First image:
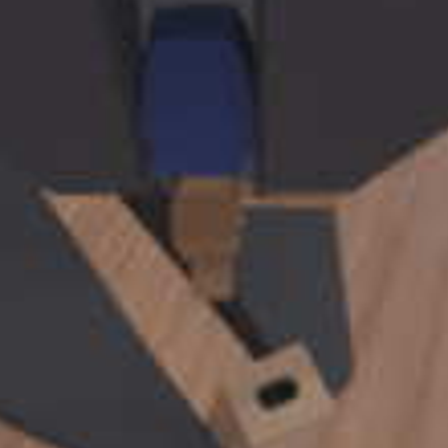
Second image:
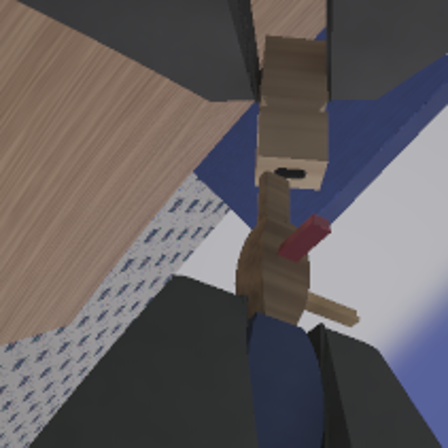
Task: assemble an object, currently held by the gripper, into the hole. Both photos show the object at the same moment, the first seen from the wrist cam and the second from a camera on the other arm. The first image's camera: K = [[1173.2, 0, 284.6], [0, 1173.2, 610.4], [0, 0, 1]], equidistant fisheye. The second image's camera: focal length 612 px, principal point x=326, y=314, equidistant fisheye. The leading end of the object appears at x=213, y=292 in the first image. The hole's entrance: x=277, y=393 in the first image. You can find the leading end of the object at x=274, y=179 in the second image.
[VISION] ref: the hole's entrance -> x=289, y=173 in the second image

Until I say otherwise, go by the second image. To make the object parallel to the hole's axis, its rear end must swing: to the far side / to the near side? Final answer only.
Far side

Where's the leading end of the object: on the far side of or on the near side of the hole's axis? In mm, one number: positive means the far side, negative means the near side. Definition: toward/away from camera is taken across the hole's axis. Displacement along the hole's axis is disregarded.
-10.2

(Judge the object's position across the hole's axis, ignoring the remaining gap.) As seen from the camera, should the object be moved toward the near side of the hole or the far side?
far

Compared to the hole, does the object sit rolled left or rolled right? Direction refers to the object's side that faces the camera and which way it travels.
Right

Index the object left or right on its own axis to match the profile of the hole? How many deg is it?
28° left

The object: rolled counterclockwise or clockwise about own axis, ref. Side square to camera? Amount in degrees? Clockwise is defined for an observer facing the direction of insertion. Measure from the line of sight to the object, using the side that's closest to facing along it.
Can't tell exactly from this view: probably between 38° clockwise and 6° clockwise. A closer look or another angle would help.

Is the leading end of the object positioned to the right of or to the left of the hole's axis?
Left

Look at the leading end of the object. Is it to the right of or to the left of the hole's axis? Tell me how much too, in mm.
1.9 mm left

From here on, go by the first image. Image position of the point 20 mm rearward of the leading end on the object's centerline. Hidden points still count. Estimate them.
x=204, y=159

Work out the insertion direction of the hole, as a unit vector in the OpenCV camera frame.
[-0.14, 0.07, 0.99]

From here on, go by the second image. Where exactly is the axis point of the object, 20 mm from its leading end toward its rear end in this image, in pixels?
x=271, y=329

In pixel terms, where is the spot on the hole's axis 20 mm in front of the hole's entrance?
x=287, y=314

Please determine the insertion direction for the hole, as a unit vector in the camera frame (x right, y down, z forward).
[-0.01, -0.95, 0.32]

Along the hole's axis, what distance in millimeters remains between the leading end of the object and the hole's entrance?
7.3 mm

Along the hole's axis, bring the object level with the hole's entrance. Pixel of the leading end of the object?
x=276, y=128

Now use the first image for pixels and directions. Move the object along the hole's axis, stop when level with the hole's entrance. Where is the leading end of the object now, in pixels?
x=207, y=316

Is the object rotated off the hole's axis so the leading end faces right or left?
Right

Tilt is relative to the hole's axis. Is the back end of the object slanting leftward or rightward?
It slants leftward.

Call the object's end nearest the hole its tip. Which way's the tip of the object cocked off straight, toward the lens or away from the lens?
Toward

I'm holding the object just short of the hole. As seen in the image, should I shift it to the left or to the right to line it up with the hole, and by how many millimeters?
To the right, 9.1 mm
